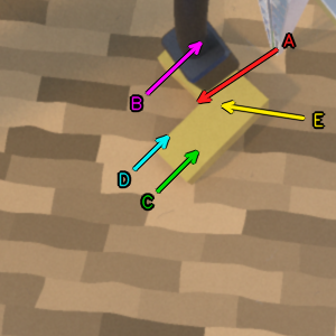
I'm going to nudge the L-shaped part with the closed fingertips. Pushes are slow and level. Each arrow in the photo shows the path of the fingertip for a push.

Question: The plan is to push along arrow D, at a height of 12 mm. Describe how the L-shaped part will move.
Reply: It slides along with almost no turn.
